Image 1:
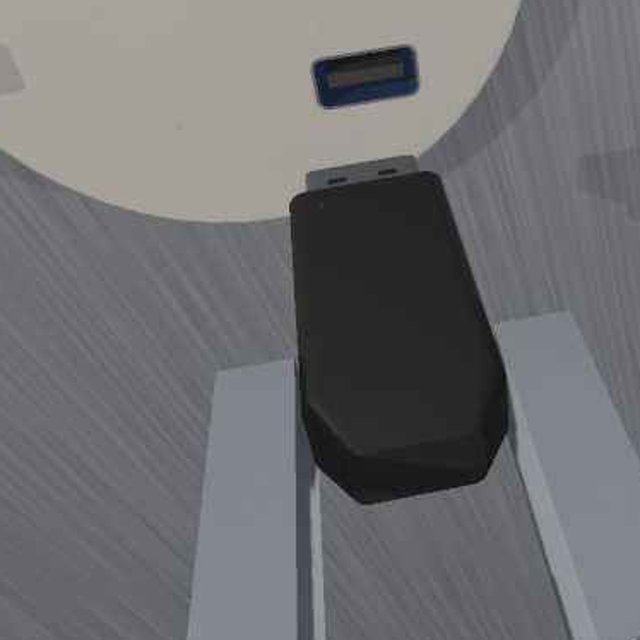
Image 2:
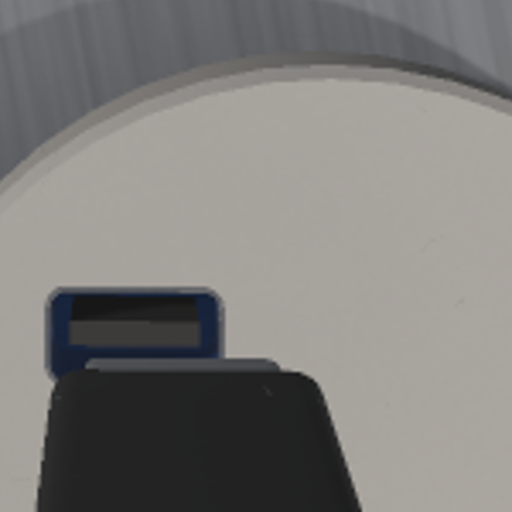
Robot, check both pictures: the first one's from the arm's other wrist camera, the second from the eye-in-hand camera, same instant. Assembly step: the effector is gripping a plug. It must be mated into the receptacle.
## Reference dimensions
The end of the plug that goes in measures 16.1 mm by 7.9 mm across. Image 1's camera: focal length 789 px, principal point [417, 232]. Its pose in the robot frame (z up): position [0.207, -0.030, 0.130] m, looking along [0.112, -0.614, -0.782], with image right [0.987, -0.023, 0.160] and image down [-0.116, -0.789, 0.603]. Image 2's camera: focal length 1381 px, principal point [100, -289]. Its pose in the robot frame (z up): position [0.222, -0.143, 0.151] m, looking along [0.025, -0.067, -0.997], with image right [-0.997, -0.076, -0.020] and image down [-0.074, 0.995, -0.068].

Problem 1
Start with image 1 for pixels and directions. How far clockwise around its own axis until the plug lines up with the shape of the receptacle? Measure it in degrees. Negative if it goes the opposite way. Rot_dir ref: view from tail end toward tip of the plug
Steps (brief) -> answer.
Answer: Across its tip, its midline runs from [308, 193] to [417, 175]
Matched to the receptacle, that would run from [308, 193] to [417, 175]
So it's rolled about 0°
Answer: 0

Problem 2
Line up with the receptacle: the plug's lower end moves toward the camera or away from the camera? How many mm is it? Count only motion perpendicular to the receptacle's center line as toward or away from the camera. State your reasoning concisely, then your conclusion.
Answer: Image 1: tip at [363, 184], receptacle at [366, 77]
Image 2: tip at [182, 407], receptacle at [134, 336]
Let g be the gap along the axis, d the offset away from image 1's camera, and s the offset to the right in image 1
s ≈ -4.0 mm
In image 1 it looks 14.7 mm out along the axis: 0.45 g + 0.89 d + 0.03 s = 14.7
In image 2 it looks 5.2 mm out along the axis: 0.35 g - 0.94 d + 0.03 s = 5.2
Solving: g = 25.4 mm, d = 3.8 mm
Answer: toward, 3.8 mm

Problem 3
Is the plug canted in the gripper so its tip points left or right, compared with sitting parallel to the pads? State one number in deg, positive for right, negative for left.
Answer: -1
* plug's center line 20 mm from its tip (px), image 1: [380, 272]
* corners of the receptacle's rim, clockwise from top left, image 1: [312, 62], [413, 45], [418, 92], [321, 108]
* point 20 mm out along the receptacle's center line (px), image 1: [381, 138]
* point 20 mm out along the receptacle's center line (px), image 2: [135, 426]
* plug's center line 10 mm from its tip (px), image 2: [188, 465]
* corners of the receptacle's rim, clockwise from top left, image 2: [50, 291], [219, 292], [219, 382], [50, 380]
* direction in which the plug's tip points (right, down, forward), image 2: [0.02, 0.07, 1.00]
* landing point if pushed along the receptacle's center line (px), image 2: [172, 296]
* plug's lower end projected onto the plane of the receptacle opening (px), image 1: [347, 101]
